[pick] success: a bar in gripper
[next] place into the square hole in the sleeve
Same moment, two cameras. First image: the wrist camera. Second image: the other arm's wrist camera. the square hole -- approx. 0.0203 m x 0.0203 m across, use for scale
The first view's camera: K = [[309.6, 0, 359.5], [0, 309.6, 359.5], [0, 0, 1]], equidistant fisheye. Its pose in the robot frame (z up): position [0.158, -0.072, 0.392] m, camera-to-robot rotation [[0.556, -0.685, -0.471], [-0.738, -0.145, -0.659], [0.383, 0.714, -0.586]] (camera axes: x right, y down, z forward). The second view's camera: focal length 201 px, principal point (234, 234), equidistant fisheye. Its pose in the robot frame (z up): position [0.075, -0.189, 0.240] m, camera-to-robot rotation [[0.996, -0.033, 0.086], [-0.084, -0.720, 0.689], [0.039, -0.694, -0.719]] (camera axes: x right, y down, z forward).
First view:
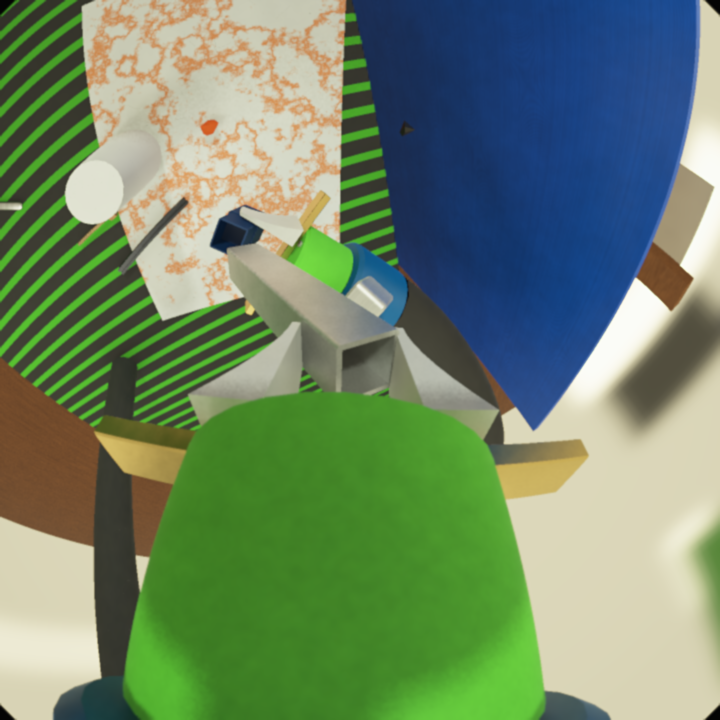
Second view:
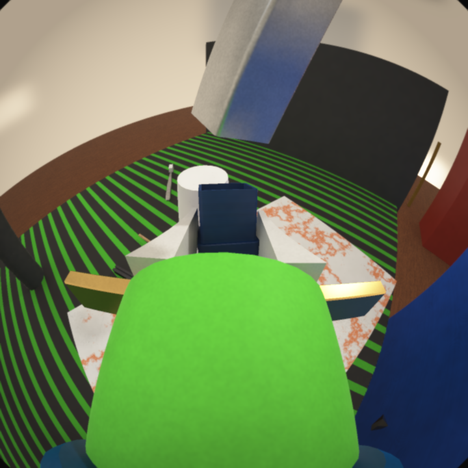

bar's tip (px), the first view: (244, 261)
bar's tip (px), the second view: (229, 126)
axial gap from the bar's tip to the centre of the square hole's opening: 22.1 mm
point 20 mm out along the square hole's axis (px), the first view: (216, 246)
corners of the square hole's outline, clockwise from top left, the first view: (220, 219), (246, 230), (235, 257), (210, 245)
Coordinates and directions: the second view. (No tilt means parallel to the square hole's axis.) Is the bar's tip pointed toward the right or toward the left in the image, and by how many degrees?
Toward the left, 19°
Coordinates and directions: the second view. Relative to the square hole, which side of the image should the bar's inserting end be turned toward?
Right
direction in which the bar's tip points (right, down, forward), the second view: [-0.34, 0.64, 0.69]
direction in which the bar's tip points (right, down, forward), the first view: [-0.56, -0.48, 0.68]
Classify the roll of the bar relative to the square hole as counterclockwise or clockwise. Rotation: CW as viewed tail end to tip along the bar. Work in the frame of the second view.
counterclockwise
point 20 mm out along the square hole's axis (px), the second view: (225, 139)
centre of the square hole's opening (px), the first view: (228, 238)
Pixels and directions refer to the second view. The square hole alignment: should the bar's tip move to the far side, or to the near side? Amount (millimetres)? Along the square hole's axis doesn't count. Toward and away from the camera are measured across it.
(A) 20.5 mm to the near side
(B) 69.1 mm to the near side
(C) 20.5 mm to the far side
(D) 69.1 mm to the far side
C
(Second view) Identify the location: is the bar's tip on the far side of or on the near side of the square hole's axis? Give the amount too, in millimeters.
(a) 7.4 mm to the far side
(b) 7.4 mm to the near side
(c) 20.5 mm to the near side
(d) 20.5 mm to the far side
c
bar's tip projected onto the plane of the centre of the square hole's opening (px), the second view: (229, 193)
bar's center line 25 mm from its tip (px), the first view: (255, 271)
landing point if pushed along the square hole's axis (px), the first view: (254, 251)
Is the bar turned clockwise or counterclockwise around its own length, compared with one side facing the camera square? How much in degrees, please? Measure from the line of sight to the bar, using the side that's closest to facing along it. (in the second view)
counterclockwise, 35 degrees
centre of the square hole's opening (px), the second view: (225, 186)
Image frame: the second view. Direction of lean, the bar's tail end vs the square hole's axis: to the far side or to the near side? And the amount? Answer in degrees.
near side, 27 degrees
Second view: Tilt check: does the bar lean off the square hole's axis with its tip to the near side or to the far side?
far side
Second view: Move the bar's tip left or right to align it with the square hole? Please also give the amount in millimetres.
left, 1.6 mm
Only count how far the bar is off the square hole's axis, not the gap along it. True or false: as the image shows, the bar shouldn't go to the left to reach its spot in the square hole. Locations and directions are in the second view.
False
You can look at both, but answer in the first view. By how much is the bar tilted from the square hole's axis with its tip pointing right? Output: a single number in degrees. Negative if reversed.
-32
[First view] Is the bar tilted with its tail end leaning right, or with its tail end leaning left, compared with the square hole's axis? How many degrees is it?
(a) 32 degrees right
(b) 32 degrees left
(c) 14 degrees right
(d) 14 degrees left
a
